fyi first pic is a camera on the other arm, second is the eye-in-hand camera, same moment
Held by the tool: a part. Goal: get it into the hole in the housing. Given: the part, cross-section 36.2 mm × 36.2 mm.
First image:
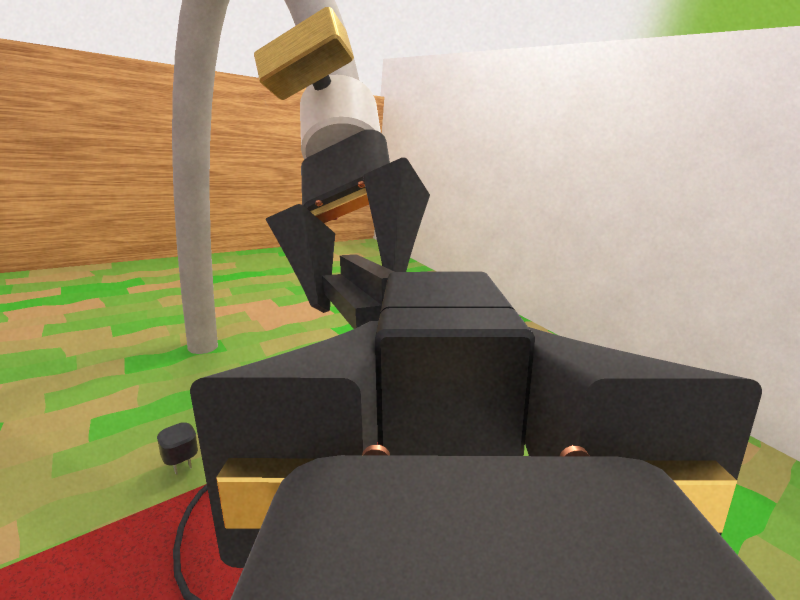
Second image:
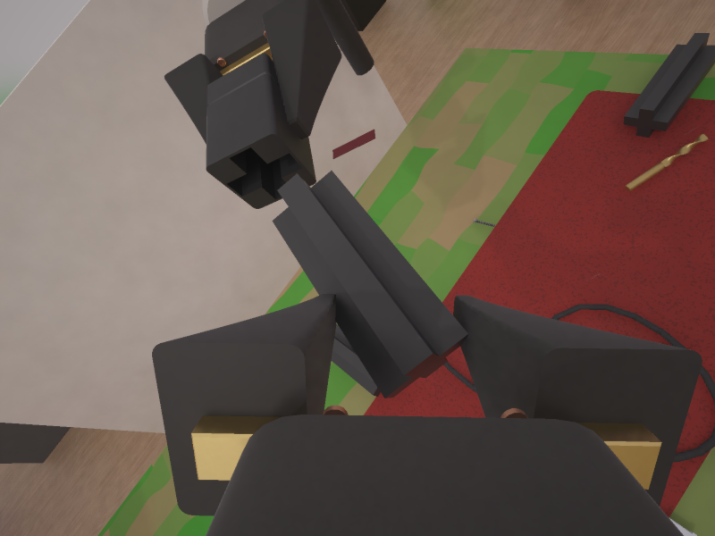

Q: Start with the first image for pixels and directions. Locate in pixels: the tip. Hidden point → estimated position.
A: (394, 315)
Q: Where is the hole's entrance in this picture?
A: (437, 319)
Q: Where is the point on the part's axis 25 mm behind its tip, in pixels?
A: (378, 303)
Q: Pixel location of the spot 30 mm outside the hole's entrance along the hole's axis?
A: (433, 297)
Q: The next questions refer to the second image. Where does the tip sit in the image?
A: (307, 201)
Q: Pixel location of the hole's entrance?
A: (264, 176)
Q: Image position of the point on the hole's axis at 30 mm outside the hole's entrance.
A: (268, 225)
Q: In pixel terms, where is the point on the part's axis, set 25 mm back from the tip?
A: (333, 237)
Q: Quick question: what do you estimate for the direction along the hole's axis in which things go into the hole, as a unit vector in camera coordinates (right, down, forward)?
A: [-0.19, -0.87, 0.46]
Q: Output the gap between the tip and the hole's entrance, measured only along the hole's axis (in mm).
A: 21 mm
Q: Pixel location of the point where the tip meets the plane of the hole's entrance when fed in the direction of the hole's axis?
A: (302, 168)
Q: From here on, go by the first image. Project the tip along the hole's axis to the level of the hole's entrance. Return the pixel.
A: (392, 333)
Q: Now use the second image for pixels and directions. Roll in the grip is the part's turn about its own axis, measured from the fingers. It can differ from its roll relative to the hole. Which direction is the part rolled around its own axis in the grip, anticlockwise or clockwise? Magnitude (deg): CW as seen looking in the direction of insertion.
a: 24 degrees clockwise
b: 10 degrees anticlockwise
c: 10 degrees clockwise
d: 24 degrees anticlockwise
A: d
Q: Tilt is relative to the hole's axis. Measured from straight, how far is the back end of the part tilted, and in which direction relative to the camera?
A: 7°, toward the camera
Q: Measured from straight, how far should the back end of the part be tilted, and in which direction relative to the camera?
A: 7°, away from the camera
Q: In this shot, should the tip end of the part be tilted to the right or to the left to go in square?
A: It should be tilted to the right.
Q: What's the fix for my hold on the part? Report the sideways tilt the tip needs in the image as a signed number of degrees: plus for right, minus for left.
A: 21°
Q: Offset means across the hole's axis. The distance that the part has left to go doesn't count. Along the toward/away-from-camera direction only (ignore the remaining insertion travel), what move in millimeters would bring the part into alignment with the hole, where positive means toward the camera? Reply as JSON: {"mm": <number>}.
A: {"mm": -3}
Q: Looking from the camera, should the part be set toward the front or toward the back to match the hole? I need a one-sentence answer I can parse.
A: It should be set toward the back.
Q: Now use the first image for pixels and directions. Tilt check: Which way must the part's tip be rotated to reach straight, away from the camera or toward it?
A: The tip must be rotated 4° away from the camera.
